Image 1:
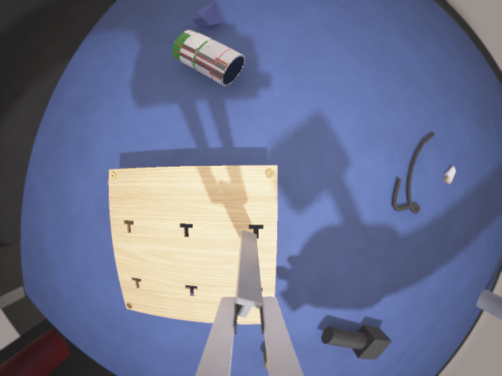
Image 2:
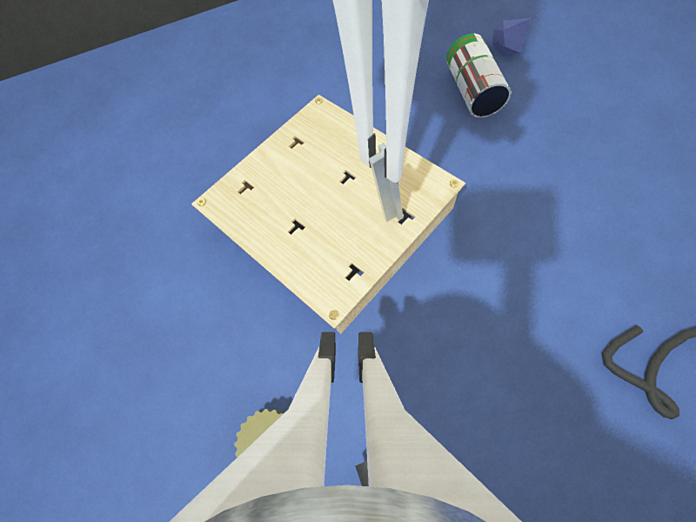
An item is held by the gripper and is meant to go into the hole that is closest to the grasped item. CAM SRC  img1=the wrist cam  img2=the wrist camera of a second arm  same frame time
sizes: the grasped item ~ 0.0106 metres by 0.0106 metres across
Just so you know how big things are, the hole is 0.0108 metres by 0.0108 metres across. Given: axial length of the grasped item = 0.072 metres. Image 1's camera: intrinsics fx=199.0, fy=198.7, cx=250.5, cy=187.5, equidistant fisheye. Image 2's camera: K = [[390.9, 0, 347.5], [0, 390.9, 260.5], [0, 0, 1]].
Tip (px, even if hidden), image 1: (247, 238)
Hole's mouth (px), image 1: (256, 231)
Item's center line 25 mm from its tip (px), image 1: (246, 254)
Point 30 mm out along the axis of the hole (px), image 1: (258, 243)
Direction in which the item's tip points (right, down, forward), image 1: [-0.01, -0.17, 0.98]
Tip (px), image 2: (392, 216)
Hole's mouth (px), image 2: (404, 217)
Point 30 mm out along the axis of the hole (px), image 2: (406, 191)
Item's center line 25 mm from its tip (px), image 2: (388, 199)
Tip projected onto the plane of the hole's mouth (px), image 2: (392, 217)
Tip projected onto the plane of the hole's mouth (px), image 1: (247, 237)

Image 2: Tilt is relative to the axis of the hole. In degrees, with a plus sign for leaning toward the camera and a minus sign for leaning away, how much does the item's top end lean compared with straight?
+7°

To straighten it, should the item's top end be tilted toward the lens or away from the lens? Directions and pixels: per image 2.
Away from the lens, 7 degrees.

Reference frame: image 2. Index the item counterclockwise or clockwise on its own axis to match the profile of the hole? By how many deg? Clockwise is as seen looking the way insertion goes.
Counterclockwise, 20°

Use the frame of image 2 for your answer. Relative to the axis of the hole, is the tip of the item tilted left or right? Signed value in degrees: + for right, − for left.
5

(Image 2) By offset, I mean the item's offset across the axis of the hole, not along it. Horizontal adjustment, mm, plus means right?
8.0 mm

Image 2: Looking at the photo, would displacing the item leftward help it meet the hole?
No

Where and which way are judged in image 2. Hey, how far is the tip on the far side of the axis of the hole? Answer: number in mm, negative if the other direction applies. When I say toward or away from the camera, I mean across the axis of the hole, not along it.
0.2
